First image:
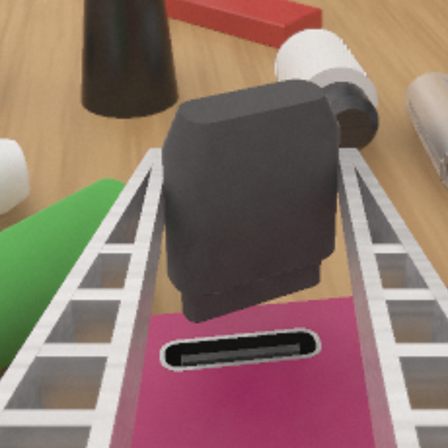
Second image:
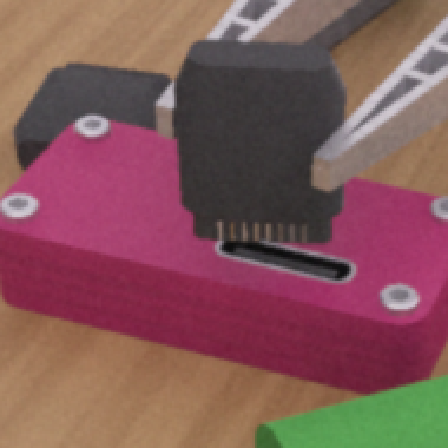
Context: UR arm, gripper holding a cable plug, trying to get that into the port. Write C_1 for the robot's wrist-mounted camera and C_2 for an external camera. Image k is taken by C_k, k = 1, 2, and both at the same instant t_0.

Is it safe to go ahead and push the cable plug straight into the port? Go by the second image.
Not yet. Twist the cable plug 18 deg clockwise, as seen from its tail end. Shift the cable plug 3.8 mm to the right and 2.7 mm further from the camera. Then guide it straight in.
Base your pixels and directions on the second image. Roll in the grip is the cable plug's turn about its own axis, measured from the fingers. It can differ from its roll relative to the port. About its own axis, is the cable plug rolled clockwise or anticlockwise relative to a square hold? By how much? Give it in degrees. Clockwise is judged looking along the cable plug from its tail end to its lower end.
Anticlockwise, 27 deg
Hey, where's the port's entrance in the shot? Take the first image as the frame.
[241, 349]
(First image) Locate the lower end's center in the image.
[252, 295]
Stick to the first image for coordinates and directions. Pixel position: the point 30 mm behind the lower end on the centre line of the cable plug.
[252, 129]
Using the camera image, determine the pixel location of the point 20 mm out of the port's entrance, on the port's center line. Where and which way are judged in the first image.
[240, 243]
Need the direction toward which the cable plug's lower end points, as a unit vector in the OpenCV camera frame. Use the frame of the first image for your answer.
[0.00, 0.92, 0.40]
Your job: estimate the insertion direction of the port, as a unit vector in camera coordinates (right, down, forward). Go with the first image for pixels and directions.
[0.00, 0.92, 0.40]
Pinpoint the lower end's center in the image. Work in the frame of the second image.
[263, 234]
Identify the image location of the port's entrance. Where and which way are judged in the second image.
[285, 258]
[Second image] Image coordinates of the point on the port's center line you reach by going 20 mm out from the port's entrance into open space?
[284, 162]
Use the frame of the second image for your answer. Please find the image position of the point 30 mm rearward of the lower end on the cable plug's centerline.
[260, 80]
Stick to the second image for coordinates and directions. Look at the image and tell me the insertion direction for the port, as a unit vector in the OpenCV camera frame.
[-0.08, 0.73, 0.67]
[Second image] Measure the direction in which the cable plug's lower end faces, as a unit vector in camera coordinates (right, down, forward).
[-0.08, 0.73, 0.67]
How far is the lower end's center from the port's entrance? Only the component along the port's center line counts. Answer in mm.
7.2 mm
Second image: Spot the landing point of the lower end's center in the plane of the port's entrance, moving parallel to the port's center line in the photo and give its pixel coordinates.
[264, 267]
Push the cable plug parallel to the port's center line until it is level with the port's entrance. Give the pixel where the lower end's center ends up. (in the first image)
[252, 331]
